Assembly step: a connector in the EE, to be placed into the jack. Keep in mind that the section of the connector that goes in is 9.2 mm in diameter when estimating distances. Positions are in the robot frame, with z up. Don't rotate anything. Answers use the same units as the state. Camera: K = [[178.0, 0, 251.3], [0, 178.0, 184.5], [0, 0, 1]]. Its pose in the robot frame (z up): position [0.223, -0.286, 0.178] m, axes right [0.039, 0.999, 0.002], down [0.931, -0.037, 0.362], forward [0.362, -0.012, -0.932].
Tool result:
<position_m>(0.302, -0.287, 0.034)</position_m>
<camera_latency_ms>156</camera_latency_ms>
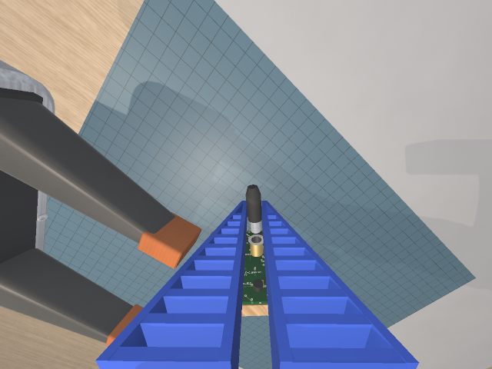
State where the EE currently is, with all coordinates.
(0.302, -0.287, 0.034)
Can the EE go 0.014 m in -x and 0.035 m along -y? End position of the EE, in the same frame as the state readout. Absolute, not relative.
(0.288, -0.322, 0.034)
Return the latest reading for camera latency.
156 ms
